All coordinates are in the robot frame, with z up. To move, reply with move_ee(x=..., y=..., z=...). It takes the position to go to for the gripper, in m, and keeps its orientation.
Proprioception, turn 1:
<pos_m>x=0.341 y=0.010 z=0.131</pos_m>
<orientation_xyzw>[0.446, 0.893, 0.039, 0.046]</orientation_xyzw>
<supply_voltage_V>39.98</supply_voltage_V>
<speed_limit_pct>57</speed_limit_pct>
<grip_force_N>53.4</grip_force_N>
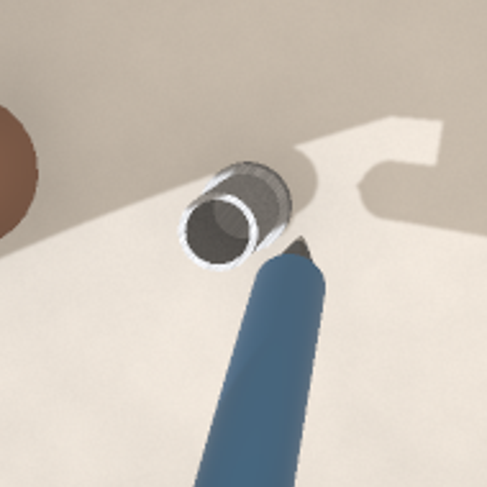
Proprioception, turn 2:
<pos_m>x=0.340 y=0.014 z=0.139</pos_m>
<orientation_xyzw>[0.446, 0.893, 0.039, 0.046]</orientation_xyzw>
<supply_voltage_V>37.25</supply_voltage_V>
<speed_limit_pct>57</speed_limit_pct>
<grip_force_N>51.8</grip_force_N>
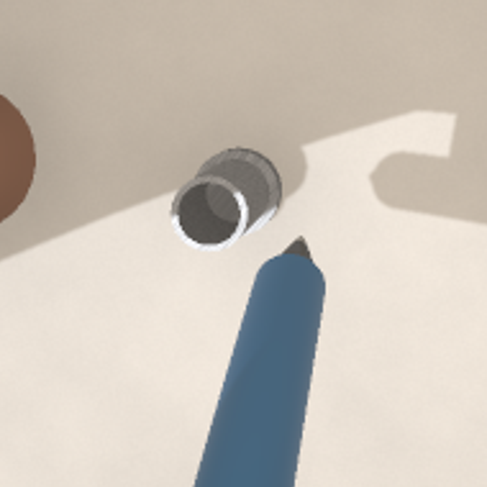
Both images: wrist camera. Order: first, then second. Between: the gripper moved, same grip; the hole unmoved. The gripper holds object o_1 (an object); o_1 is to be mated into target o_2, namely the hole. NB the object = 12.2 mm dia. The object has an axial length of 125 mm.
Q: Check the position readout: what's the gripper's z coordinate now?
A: 0.139

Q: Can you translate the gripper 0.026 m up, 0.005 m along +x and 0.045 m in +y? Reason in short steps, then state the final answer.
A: Now at x=0.340 y=0.014 z=0.139
Move by x=0.005 y=0.045 z=0.026
x: 0.340 + 0.005 = 0.345
y: 0.014 + 0.045 = 0.059
z: 0.139 + 0.026 = 0.165
Final answer: move_ee(x=0.345, y=0.059, z=0.165)

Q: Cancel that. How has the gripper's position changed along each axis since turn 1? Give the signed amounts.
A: x=-0.001 y=0.004 z=0.008

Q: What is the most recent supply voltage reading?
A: 37.25 V
